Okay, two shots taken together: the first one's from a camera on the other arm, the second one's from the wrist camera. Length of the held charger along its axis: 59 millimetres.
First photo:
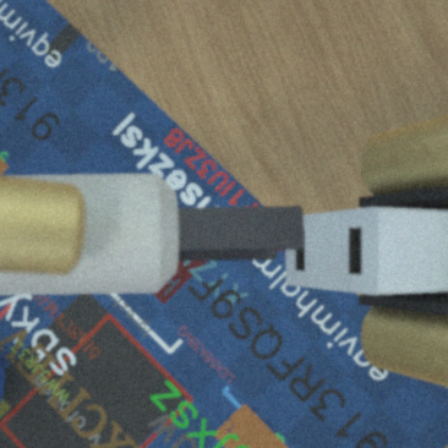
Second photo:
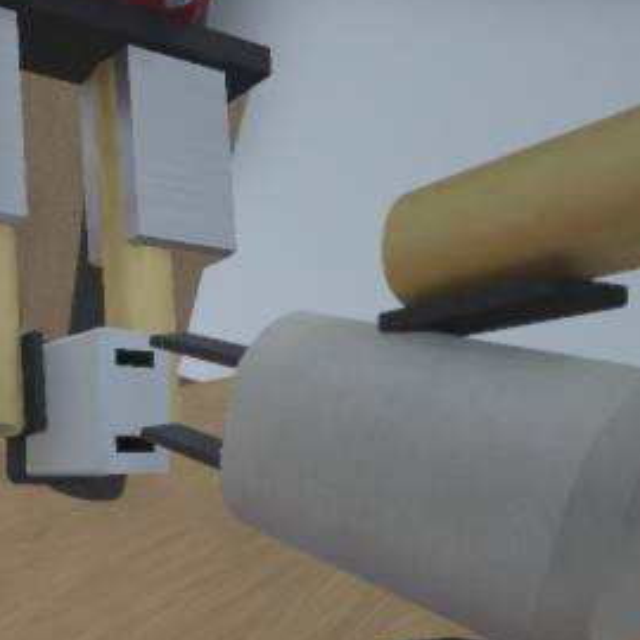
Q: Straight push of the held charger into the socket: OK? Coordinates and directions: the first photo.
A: Not yet. Swing the held charger's back end 19° to the near side, pivoting on its leading end. Twist it 8° clockwise, as seen from its back end. Move the held charger 2.5 mm toward the bottom of the picture and 1.2 mm to the far side. Then slide it straight in.
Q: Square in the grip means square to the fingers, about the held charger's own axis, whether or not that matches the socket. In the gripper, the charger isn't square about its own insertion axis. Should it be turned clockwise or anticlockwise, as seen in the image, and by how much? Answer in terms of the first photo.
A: clockwise, 8°
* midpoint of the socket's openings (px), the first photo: (325, 250)
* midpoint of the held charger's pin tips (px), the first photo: (288, 235)
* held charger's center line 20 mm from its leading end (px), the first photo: (164, 237)
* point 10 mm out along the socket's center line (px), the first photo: (275, 250)
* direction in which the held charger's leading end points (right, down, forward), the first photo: [1.00, -0.01, -0.01]
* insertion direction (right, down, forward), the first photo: [0.95, 0.00, 0.31]
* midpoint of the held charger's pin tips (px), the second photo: (161, 385)
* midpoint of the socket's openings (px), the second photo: (135, 401)
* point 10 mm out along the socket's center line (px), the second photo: (182, 393)
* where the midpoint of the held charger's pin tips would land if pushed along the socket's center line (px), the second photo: (121, 392)
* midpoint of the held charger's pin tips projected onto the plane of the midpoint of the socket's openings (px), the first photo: (330, 235)
